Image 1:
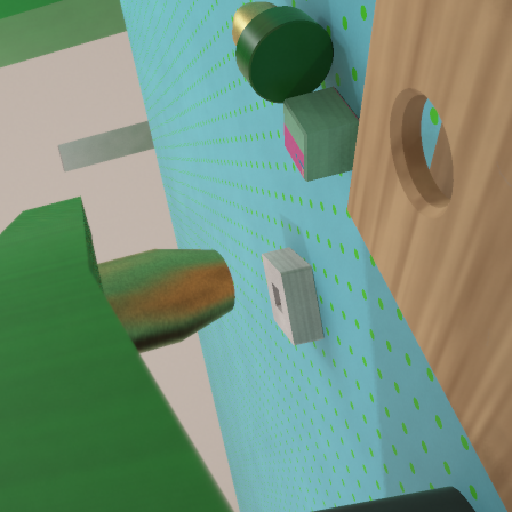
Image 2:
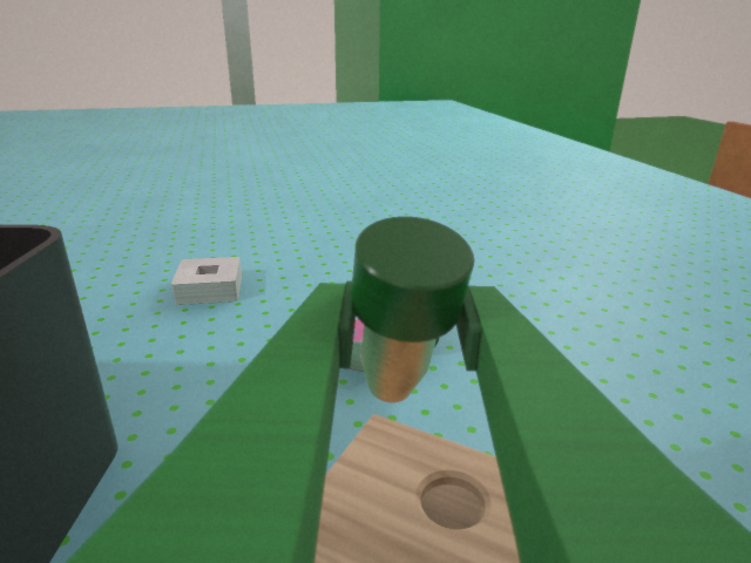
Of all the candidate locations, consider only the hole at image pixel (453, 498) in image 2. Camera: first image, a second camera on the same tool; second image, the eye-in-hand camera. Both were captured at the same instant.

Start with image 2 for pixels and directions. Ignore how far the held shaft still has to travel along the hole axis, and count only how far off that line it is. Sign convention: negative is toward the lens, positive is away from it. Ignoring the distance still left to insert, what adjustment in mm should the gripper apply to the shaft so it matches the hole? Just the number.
-6
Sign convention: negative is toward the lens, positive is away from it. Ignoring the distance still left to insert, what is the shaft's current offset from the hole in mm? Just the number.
6
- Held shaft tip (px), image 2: (390, 384)
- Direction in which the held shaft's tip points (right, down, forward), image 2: [-0.10, 0.76, 0.64]
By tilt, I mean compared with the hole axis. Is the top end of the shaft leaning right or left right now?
Right
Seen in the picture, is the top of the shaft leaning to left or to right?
right
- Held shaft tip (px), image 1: (219, 280)
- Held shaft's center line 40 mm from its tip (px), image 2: (413, 256)
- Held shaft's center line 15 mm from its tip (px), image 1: (137, 303)
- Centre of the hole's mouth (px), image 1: (418, 154)
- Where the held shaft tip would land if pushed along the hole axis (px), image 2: (387, 474)
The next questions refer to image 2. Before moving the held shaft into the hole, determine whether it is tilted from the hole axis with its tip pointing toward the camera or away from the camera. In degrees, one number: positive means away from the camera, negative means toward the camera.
+14
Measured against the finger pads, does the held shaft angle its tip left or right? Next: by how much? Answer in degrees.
Left, 5°
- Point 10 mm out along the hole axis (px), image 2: (456, 469)
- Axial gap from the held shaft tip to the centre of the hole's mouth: 30 mm
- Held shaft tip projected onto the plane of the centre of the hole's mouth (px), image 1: (401, 238)
